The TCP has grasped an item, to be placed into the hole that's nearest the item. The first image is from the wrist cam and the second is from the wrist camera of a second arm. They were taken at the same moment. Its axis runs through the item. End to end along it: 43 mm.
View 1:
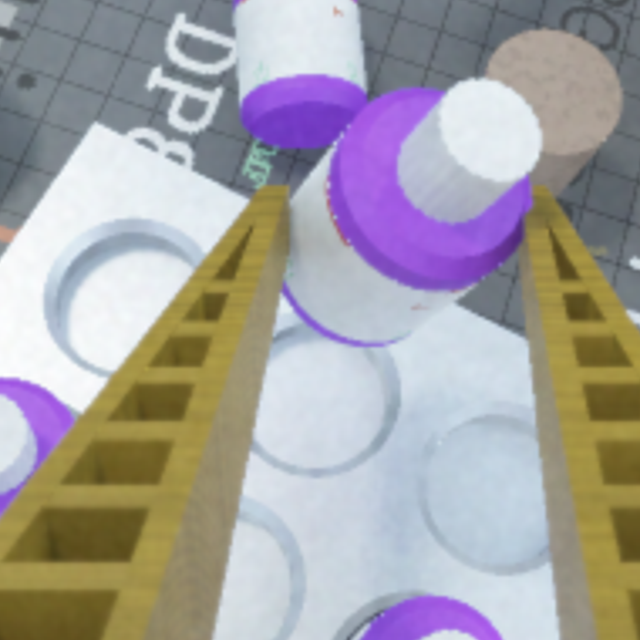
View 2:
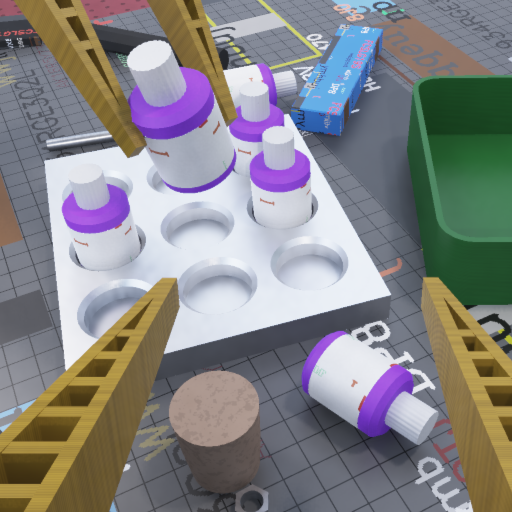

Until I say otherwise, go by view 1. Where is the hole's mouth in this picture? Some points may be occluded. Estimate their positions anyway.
(315, 390)
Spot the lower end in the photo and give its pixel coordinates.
(353, 265)
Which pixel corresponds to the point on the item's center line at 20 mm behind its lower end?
(410, 209)
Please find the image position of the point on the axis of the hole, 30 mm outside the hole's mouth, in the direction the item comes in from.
(331, 339)
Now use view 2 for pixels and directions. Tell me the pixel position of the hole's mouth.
(217, 284)
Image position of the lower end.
(200, 168)
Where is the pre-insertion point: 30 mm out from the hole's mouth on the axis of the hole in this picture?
(207, 223)
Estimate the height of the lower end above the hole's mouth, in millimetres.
54.7
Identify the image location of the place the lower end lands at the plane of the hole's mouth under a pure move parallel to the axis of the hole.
(220, 289)
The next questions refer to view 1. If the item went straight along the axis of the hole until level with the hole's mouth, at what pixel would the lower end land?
(321, 374)
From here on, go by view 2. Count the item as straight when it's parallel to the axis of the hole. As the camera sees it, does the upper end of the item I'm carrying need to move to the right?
Yes
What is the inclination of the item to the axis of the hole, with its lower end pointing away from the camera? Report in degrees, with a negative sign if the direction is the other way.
8
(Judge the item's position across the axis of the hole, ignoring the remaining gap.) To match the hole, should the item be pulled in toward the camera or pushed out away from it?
Pushed out
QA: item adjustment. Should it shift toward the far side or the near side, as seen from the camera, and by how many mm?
Far side, 2.9 mm
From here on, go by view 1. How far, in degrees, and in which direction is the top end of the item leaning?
13° to the right
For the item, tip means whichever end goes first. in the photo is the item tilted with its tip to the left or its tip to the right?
left
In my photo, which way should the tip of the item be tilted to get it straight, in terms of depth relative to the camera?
Away from the camera
